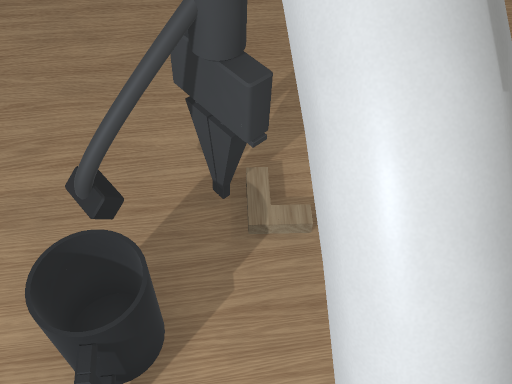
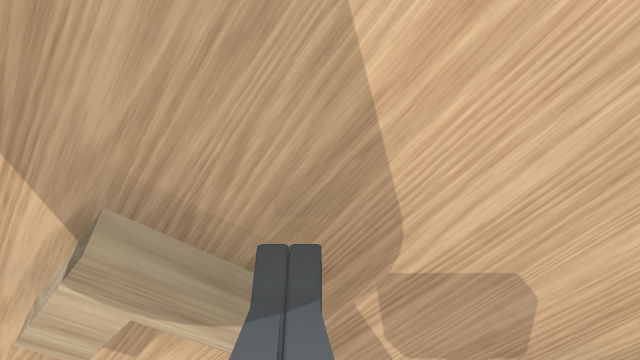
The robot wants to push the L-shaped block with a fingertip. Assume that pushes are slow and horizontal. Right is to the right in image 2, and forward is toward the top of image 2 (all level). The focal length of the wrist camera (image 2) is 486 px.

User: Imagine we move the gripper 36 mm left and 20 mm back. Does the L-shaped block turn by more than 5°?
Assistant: No

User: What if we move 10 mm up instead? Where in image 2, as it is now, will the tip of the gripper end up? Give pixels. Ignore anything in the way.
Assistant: (288, 284)

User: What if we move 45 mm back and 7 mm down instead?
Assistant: (296, 316)

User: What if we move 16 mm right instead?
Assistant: (345, 254)
